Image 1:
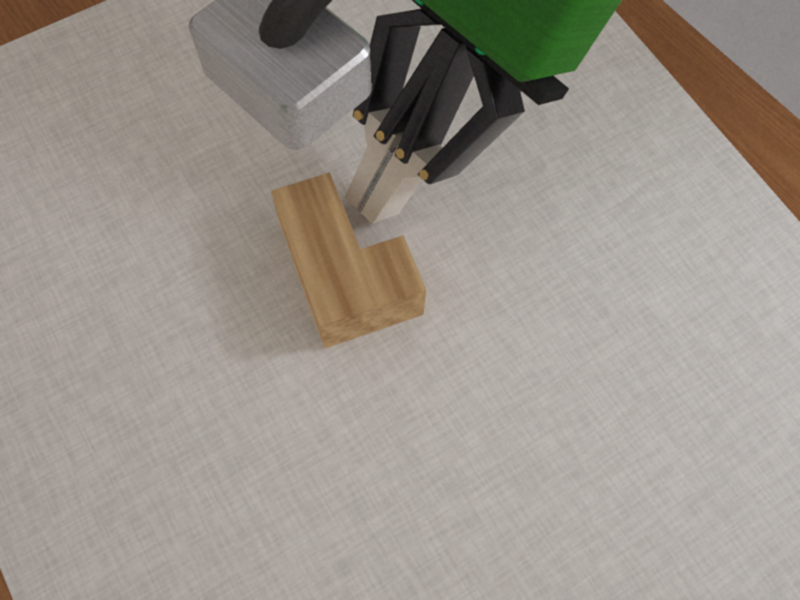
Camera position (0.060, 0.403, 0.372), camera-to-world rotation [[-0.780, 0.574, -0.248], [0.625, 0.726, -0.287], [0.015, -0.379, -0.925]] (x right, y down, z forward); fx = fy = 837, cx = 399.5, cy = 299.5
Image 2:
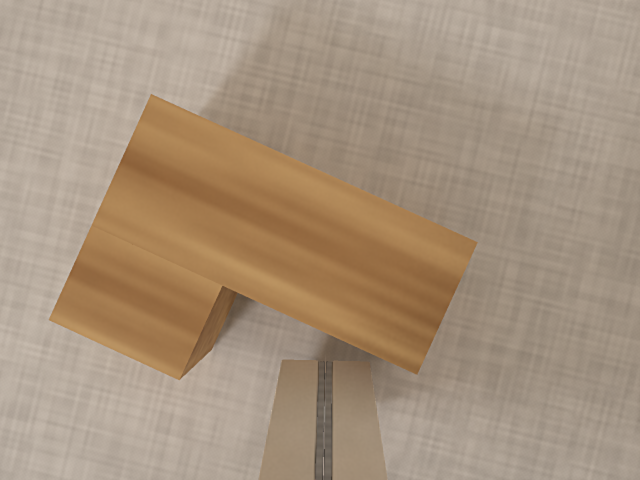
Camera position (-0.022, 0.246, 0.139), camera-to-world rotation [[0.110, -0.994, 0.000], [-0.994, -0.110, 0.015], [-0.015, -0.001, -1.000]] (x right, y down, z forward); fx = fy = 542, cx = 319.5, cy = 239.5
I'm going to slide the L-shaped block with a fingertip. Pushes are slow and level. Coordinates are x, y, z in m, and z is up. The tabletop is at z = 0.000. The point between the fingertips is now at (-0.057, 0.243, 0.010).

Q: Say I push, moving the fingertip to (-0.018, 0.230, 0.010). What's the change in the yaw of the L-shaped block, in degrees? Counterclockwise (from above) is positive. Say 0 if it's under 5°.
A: 44

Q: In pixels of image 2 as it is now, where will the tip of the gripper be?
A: (398, 231)

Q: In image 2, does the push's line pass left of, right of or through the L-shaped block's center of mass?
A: Right of it
